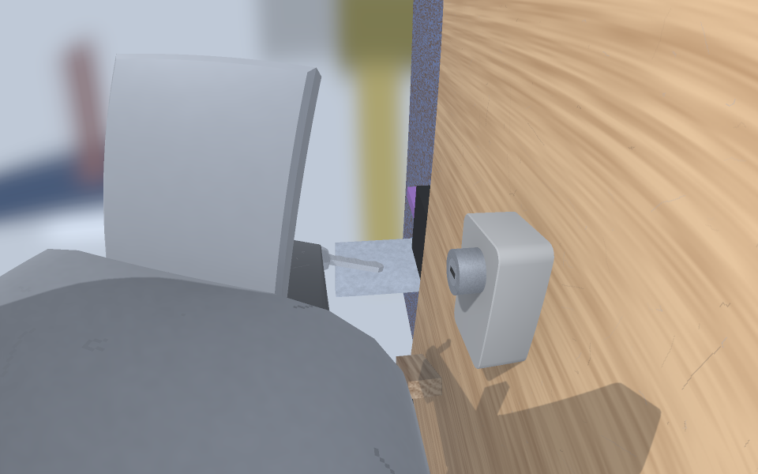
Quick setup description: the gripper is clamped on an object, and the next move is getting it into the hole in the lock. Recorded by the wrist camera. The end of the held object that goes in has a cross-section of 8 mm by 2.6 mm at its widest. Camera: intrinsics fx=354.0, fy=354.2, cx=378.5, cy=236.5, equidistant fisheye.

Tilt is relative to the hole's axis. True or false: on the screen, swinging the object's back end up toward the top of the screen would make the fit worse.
True
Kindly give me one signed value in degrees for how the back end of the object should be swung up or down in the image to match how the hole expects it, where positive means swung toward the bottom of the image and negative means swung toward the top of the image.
+12°
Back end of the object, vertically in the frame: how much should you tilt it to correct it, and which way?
12°, down
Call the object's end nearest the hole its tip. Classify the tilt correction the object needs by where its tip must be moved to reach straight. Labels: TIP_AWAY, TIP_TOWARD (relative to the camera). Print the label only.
TIP_TOWARD
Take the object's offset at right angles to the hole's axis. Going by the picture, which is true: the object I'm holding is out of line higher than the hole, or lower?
higher
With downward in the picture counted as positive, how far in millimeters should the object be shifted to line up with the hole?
+5 mm
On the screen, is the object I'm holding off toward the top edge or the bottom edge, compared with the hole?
top
